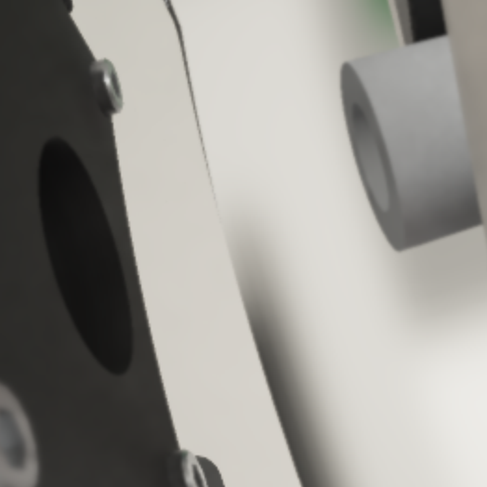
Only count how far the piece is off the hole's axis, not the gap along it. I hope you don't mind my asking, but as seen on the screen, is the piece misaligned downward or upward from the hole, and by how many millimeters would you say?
Upward, 1.1 mm

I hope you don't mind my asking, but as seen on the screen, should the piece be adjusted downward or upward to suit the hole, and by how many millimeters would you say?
Downward, 1.1 mm

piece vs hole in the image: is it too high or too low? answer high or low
high

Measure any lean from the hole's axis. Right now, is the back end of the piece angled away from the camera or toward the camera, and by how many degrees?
Away from the camera, 5.1 degrees

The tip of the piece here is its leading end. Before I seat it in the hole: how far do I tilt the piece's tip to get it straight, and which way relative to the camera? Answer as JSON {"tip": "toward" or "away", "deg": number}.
{"tip": "away", "deg": 5.1}
